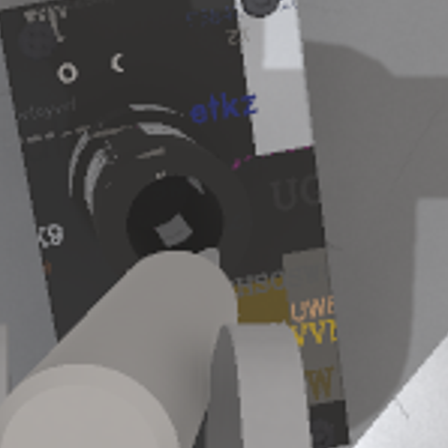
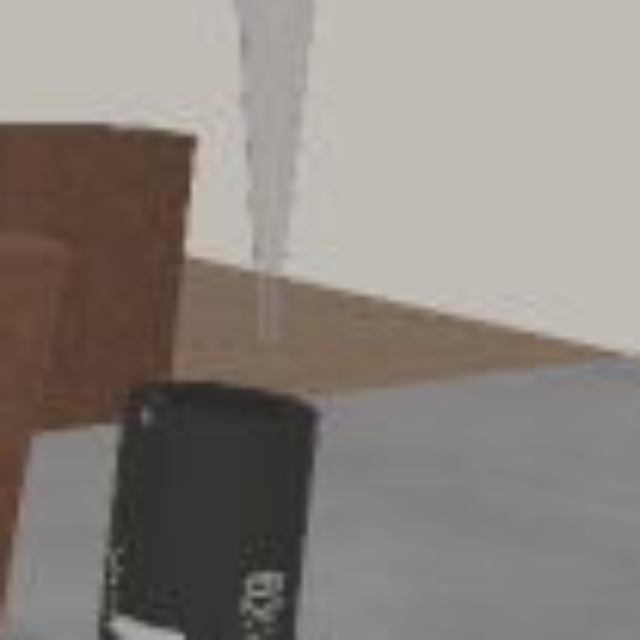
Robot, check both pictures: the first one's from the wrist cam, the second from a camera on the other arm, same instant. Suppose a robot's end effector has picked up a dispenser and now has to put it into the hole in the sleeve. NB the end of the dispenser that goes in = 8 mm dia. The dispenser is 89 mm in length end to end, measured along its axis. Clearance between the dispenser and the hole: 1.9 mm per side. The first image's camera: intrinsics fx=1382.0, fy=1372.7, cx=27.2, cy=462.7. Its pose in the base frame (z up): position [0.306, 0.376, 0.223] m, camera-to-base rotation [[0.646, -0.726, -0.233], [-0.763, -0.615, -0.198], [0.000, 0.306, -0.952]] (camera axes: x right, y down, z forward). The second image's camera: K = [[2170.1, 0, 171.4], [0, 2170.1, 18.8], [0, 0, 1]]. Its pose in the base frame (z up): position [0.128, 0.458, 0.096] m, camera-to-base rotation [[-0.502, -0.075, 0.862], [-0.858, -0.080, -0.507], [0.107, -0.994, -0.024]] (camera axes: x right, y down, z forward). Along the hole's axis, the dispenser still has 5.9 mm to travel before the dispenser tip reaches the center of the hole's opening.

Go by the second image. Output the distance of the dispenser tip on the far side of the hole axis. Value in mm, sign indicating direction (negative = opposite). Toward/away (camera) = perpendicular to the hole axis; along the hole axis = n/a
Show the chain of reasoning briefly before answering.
Tip at (266, 339), hole at (221, 401)
Gap along the axis ≈ 5.9 mm
Pushed straight in, it lands at (260, 400)
Its miss has a component of 6.1 px away from the camera
Scale that way ≈ 2.05 px/mm
Offset = 6.1 / 2.05 = 3.0 mm
=> 3.0
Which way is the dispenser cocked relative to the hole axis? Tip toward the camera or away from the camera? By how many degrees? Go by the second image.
away, 11°
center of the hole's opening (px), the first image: (175, 224)
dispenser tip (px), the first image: (212, 254)
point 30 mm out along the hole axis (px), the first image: (205, 266)
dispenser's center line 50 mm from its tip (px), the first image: (160, 335)
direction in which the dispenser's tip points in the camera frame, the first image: [0.21, -0.28, 0.94]
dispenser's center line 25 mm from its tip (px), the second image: (273, 86)
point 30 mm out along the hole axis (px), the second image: (255, 86)
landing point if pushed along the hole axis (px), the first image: (206, 246)
